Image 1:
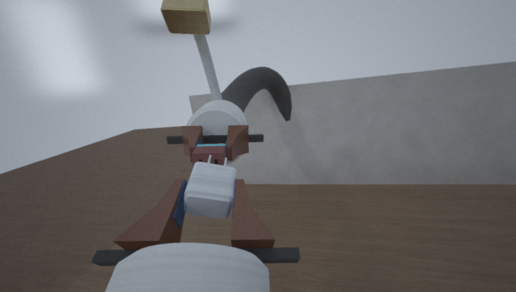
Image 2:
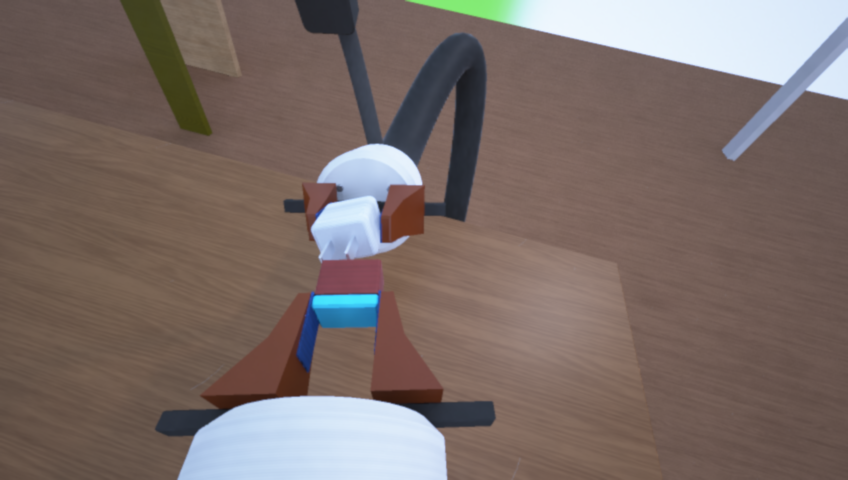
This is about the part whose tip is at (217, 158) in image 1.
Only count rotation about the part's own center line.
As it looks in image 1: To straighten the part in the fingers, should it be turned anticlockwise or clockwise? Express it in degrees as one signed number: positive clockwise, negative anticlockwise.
-13

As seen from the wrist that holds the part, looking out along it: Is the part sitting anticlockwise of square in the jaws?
no

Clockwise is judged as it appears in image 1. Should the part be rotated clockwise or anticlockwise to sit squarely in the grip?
anticlockwise

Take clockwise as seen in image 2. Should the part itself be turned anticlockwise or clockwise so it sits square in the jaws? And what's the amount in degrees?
clockwise, 13°
